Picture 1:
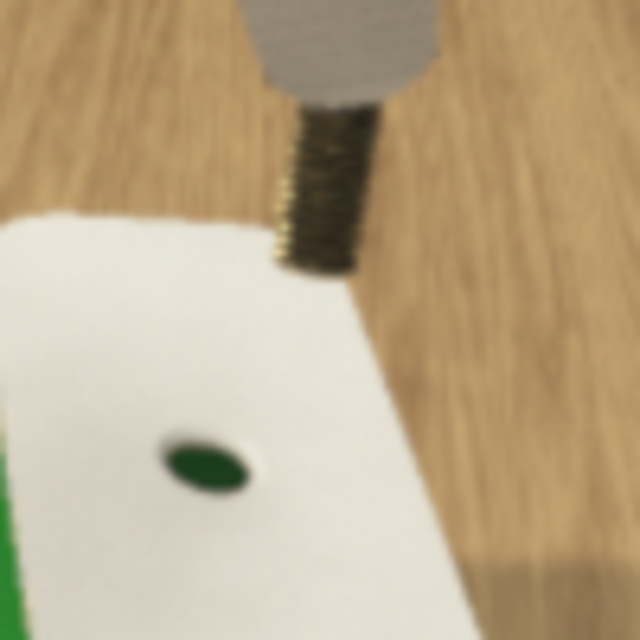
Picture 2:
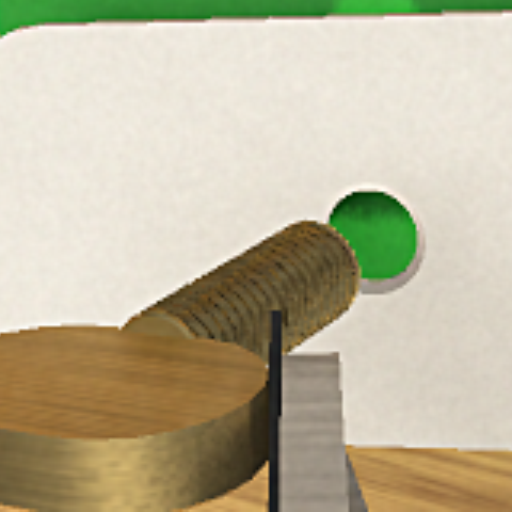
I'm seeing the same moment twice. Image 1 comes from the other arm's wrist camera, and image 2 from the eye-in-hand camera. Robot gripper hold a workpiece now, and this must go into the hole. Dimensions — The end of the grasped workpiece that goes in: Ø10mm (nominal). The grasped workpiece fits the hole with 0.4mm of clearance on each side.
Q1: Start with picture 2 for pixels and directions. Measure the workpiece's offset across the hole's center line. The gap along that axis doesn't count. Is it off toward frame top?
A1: Yes
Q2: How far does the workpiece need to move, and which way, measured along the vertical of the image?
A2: 6.0 mm toward the bottom
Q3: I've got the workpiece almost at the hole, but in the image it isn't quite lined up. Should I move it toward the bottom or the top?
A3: bottom
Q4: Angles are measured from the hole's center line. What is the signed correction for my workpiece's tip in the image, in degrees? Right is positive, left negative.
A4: -15°
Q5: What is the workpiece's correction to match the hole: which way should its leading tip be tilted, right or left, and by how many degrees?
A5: Left, 15 degrees
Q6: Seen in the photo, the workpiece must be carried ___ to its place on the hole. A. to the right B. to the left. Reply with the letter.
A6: B
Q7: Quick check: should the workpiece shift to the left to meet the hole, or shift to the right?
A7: It should shift to the left.
